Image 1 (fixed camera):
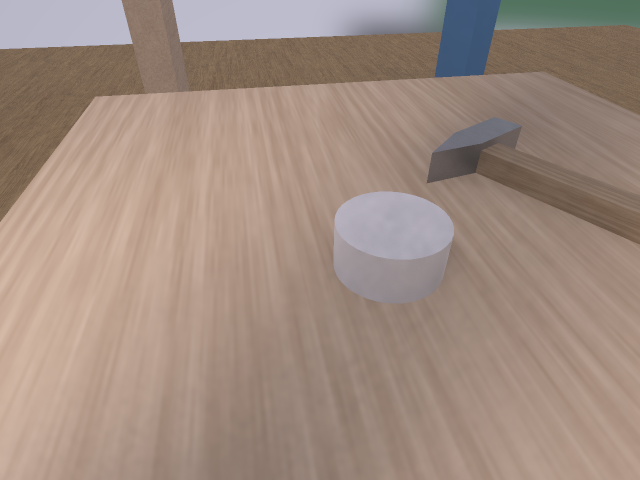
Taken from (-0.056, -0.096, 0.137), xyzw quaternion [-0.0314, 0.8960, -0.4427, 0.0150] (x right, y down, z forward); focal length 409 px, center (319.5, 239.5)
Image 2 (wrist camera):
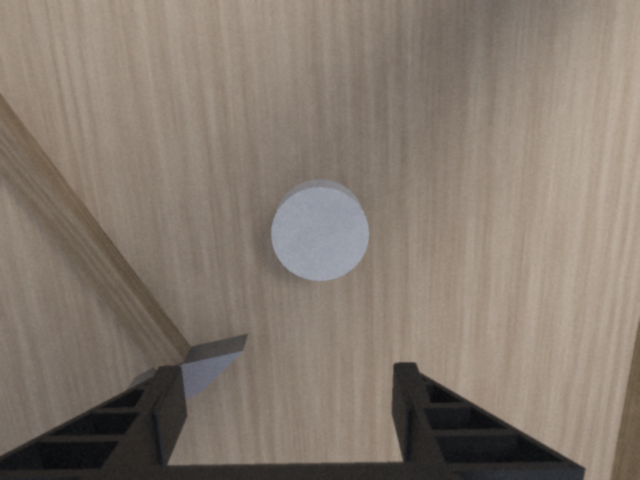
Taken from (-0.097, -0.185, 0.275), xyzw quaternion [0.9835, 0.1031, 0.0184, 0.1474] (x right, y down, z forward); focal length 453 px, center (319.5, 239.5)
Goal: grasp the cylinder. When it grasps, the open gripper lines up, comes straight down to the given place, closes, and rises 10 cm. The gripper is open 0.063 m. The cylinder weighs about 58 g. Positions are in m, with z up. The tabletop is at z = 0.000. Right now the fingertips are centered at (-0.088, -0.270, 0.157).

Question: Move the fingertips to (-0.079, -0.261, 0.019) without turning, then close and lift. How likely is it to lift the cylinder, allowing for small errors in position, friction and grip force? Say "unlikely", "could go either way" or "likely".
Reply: likely

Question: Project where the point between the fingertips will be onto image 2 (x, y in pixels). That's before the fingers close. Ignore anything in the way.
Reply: (319, 238)

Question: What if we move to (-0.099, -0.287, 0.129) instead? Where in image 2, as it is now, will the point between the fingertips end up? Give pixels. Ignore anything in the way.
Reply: (254, 378)

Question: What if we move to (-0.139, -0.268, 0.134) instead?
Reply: (148, 319)

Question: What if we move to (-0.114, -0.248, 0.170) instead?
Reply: (200, 334)

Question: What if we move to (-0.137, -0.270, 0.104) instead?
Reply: (178, 290)

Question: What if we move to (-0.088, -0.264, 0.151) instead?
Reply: (292, 365)

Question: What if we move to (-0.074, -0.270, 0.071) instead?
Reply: (326, 287)

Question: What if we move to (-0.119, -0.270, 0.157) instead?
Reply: (187, 371)
